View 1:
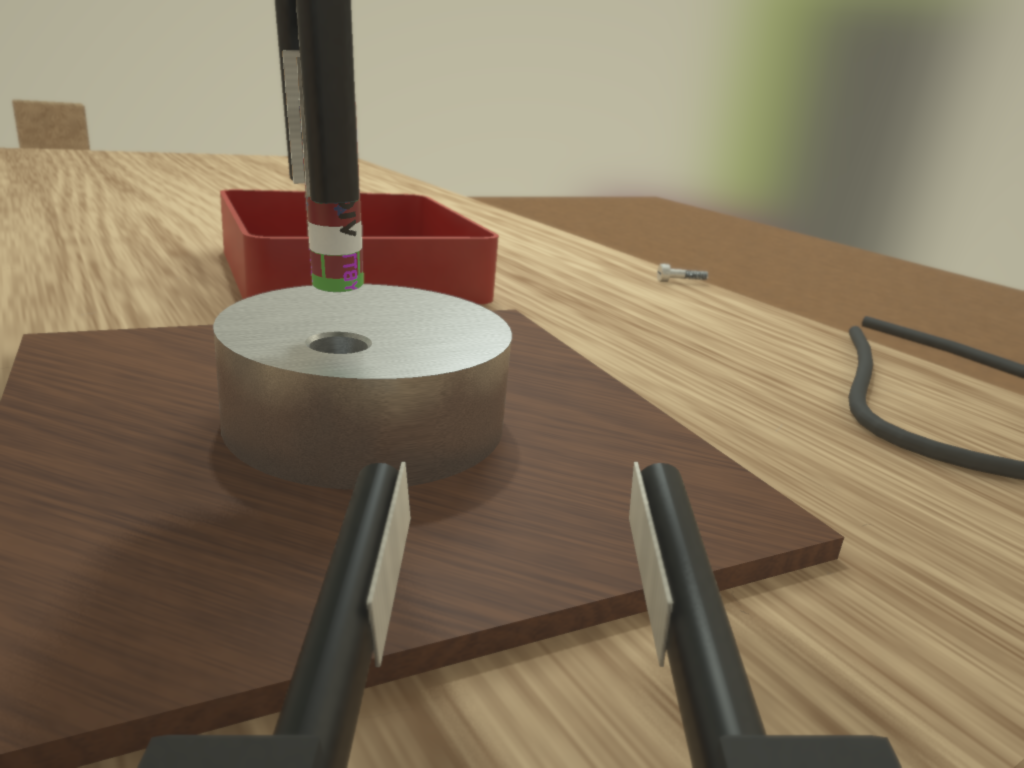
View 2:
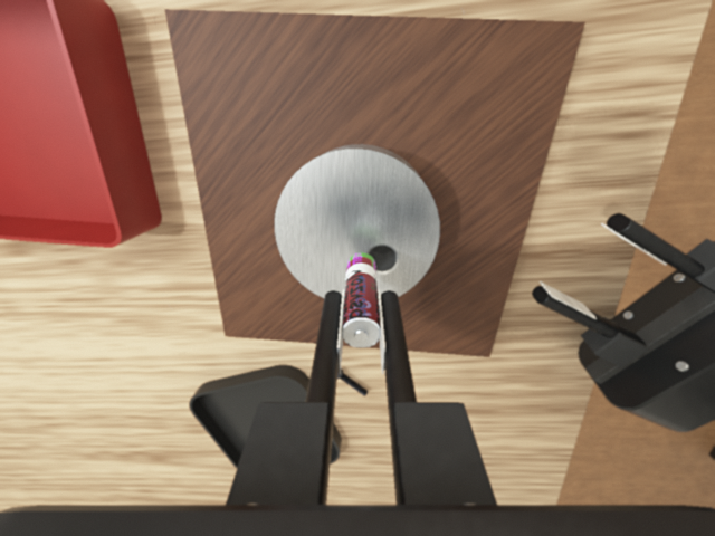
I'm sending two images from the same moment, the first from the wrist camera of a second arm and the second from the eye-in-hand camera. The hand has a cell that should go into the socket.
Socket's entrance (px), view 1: (338, 342)
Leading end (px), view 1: (338, 284)
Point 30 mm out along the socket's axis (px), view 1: (338, 235)
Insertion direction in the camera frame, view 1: [-0.09, 0.92, 0.39]
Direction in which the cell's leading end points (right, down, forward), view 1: [-0.06, 0.88, 0.47]
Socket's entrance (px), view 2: (382, 259)
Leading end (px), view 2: (361, 265)
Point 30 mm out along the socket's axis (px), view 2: (381, 286)
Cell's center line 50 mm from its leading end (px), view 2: (361, 334)
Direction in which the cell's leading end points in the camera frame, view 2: [0.00, -0.48, 0.88]
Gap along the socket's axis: 14 mm
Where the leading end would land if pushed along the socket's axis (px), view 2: (363, 254)
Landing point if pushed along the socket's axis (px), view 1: (338, 329)

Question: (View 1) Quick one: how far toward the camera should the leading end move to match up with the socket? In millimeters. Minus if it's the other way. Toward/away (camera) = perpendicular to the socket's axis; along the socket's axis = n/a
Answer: 11

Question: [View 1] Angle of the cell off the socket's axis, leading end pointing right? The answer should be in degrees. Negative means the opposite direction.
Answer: 3.0

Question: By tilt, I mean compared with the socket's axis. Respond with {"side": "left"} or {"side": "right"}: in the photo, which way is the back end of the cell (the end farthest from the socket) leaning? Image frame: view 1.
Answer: {"side": "left"}

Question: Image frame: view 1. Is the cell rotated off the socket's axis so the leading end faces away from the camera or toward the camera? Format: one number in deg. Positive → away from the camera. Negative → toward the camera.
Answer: 4.8

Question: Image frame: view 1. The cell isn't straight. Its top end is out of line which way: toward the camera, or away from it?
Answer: toward
